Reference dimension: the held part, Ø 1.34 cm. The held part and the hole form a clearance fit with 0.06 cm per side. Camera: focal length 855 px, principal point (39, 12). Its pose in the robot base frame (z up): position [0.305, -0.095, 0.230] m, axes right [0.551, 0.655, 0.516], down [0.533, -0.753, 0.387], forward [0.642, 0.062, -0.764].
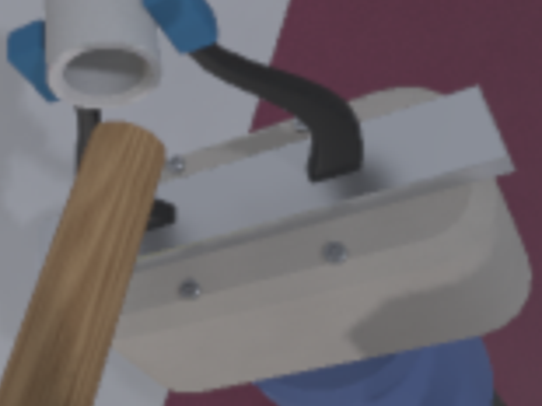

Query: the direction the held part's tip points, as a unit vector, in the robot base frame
[0.21, 0.78, -0.58]

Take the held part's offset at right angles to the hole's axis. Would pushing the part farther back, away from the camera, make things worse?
Yes

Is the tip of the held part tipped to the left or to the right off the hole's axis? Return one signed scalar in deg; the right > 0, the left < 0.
+20.1

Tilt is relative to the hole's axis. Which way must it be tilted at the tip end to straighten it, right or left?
left

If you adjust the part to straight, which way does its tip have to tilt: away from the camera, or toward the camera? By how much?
Toward the camera, 4.1 degrees

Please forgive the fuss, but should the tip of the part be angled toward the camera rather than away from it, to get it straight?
Yes

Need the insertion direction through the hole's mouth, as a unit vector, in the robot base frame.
[0.00, 0.60, -0.80]

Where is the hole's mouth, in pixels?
(104, 77)

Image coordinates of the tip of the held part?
(128, 145)

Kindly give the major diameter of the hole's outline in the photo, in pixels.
83 px

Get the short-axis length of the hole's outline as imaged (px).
49 px

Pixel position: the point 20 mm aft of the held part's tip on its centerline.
(95, 245)

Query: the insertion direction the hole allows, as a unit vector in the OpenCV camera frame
[-0.02, -0.76, 0.65]

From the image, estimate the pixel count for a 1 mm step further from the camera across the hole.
3.3

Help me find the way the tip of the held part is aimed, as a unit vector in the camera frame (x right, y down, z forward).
[0.33, -0.70, 0.63]

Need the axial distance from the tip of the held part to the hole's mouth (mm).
10.7 mm

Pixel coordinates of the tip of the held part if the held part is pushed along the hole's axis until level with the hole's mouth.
(123, 94)
